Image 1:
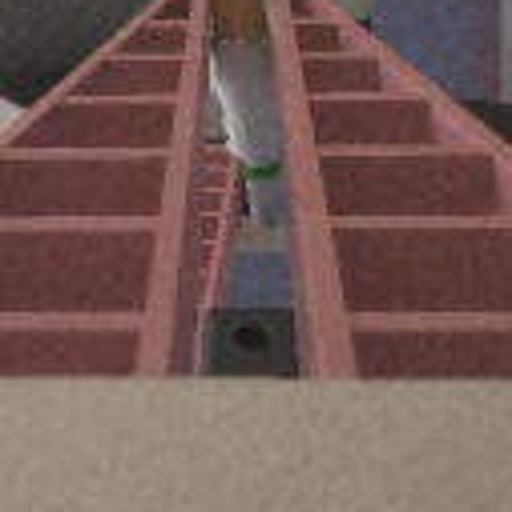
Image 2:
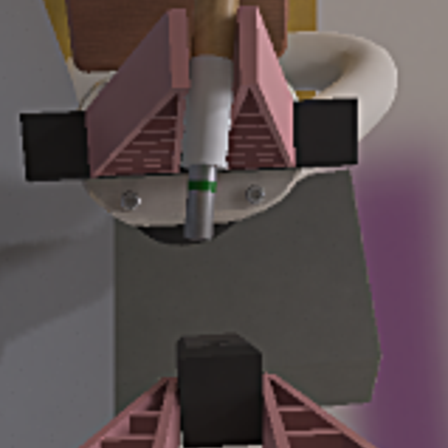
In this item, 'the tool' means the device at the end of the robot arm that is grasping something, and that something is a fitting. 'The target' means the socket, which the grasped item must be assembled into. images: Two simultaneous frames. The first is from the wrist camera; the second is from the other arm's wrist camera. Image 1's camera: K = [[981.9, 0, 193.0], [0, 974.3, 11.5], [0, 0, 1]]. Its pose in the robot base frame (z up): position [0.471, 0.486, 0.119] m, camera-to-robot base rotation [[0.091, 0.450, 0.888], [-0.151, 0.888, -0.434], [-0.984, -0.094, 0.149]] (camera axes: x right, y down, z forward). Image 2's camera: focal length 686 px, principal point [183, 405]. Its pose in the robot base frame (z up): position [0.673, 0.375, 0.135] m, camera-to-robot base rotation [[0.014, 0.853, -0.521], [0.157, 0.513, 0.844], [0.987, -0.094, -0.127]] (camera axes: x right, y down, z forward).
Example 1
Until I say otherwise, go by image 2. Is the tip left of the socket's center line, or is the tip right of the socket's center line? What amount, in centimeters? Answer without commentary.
left, 0.21 cm
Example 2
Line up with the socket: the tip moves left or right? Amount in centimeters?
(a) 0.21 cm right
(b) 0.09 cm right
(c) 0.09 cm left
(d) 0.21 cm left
a
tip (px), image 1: [269, 218]
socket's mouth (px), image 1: [253, 336]
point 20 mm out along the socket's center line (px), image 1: [251, 205]
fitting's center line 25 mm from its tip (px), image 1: [241, 38]
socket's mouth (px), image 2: [215, 342]
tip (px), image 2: [197, 238]
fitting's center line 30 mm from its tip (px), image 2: [213, 32]
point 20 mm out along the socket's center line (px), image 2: [210, 217]
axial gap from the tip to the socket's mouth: 1.66 cm
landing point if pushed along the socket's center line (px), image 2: [202, 344]
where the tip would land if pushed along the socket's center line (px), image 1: [269, 324]
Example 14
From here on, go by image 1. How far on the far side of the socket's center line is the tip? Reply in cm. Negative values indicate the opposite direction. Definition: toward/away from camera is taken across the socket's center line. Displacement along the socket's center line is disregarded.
0.24
